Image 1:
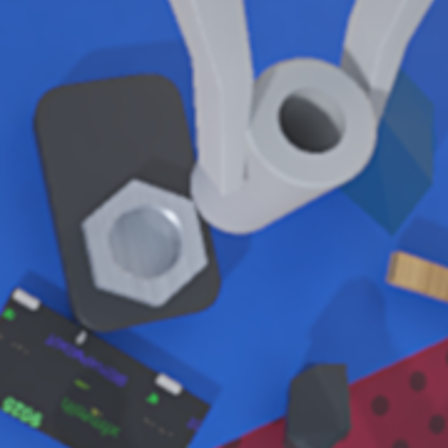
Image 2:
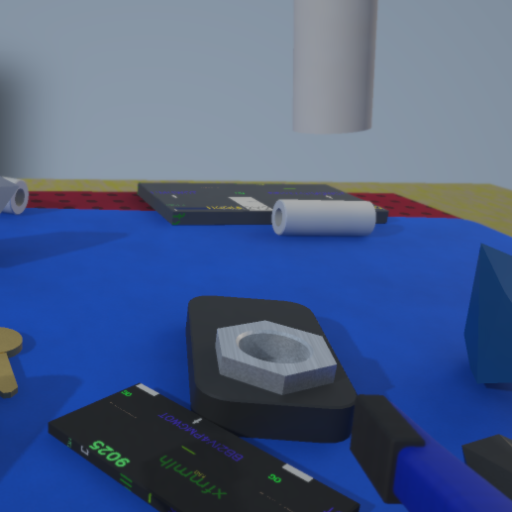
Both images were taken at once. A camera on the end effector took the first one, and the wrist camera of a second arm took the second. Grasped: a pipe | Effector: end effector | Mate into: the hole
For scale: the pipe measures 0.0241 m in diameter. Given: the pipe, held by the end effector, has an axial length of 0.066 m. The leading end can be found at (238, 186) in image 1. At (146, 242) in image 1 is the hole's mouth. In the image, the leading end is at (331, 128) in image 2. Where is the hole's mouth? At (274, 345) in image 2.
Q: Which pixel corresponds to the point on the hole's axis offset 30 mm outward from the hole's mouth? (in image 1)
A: (167, 228)
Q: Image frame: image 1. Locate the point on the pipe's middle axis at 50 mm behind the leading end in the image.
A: (288, 141)
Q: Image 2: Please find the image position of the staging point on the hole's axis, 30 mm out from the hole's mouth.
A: (286, 265)
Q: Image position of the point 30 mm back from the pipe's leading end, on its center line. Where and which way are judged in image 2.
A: (334, 26)
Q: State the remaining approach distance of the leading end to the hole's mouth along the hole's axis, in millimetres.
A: 75 mm
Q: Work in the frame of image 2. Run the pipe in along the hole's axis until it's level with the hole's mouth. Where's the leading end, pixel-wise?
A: (296, 344)
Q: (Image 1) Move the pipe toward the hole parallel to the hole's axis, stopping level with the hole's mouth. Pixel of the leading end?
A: (168, 230)
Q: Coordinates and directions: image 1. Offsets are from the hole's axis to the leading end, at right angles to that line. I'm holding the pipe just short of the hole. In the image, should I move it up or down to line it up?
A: down
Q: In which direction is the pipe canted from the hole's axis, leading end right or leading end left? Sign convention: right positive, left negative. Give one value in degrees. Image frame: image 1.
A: 8
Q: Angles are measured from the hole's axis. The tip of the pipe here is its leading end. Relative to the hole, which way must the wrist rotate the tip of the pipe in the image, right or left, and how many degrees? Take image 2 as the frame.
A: Left, 8 degrees
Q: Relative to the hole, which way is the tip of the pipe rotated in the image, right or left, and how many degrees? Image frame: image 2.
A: Right, 8 degrees
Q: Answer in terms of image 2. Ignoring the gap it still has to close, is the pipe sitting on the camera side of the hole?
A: No
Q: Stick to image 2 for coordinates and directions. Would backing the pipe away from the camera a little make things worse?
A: Yes
